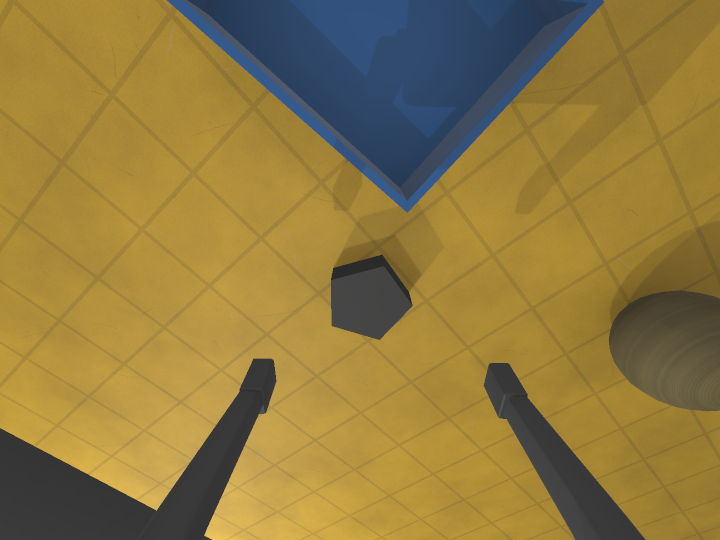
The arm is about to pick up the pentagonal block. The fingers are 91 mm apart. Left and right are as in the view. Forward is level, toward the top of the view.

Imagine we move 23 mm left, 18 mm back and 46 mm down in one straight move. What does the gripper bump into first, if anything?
Nothing

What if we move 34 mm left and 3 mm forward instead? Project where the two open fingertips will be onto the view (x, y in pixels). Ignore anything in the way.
[194, 365] and [406, 369]

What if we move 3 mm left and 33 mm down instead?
[284, 325] and [456, 328]

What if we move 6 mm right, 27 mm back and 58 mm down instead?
[311, 338] and [455, 341]

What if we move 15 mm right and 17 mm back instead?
[313, 399] and [513, 402]
